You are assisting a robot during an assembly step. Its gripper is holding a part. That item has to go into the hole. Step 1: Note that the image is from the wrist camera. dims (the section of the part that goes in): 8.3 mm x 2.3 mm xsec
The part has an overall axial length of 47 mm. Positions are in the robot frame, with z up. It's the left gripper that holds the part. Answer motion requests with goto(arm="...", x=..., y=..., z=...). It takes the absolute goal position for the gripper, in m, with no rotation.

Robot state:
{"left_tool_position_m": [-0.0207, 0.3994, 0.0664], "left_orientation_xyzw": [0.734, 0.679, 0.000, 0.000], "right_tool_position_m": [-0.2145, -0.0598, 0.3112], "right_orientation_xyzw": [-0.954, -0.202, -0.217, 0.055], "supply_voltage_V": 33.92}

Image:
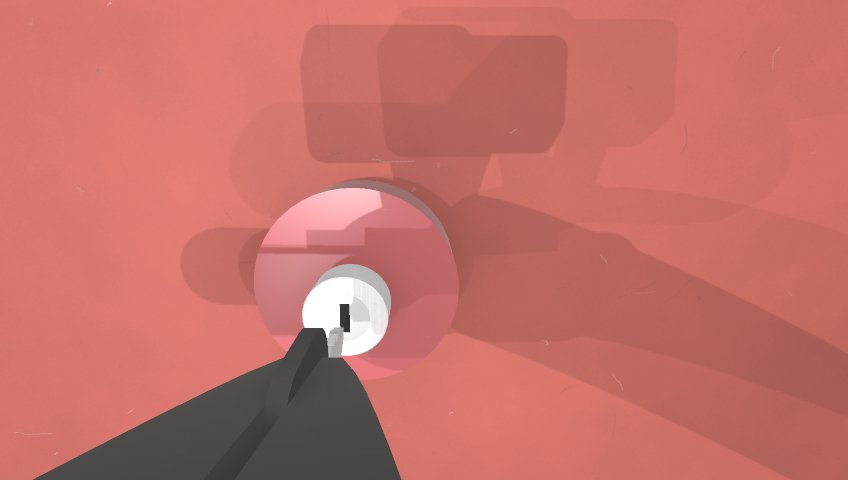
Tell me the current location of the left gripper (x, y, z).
[-0.0207, 0.3994, 0.0664]

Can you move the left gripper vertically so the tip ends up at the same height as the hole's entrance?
goto(arm="left", x=-0.0207, y=0.3994, z=0.0580)
